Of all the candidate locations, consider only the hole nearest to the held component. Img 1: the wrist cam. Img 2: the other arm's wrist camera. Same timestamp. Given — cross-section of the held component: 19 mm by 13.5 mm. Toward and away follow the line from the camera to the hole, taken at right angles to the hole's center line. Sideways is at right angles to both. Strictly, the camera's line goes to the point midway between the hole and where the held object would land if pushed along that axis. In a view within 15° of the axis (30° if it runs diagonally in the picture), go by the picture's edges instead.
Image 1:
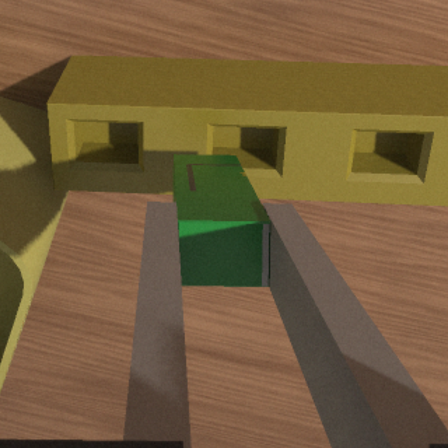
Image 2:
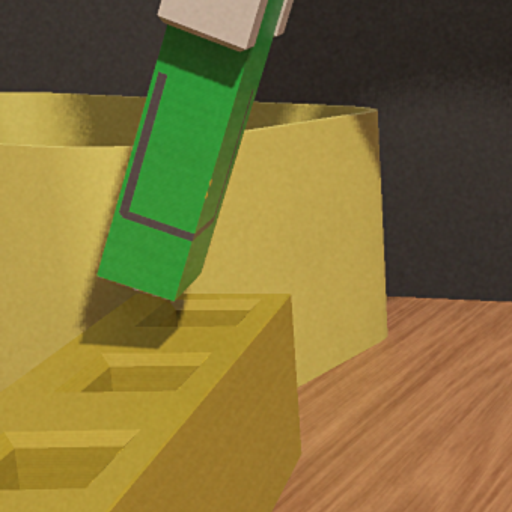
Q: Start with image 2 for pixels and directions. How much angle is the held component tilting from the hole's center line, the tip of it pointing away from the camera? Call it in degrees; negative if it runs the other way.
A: 10
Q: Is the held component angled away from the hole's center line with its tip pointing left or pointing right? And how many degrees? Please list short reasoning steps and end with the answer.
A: Tip at (150, 276)
30 mm back along its center line: (195, 124)
If it were straight, that would be at (134, 111)
The difference has a component of 58.4 px right
At about 6.07 px/mm, that's 58.4 / 6.07 = 9.6 mm
Its tail end leans asin(9.6 / 30) = 19° that way, so its tip points left
Final answer: 19° left
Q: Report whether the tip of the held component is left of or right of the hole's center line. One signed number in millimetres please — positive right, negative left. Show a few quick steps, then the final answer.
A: Tip at (150, 276), hole at (136, 371)
Gap along the axis ≈ 14.5 mm
Pushed straight in, it lands at (157, 352)
Its miss has a component of 22.7 px right
Scale that way ≈ 5.98 px/mm
Offset = 22.7 / 5.98 = 3.8 mm
Final answer: 3.8
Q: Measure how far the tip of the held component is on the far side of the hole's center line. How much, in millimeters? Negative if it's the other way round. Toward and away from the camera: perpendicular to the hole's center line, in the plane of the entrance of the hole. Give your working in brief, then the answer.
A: Image 2: tip at (150, 276), hole at (136, 371)
Image 1: tip at (204, 176), hole at (245, 151)
Let g be the gap along the axis, d the offset away from image 2's camera, and s the offset to the right in image 2
s ≈ 3.8 mm
In image 2 it looks 17.3 mm out along the axis: 0.97 g + 0.26 d = 17.3
In image 1 it looks -13.2 mm across the axis (right is positive): -0.99 d - 0.14 s = -13.2
Solving: g = 14.4 mm, d = 12.8 mm
Final answer: 12.8
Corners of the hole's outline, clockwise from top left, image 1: (213, 129), (280, 131), (276, 173), (211, 170)
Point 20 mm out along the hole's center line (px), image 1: (249, 189)
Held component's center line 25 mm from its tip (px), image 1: (210, 201)
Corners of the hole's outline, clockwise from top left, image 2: (69, 389), (109, 356), (198, 355), (167, 387)
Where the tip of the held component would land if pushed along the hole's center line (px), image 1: (204, 150)
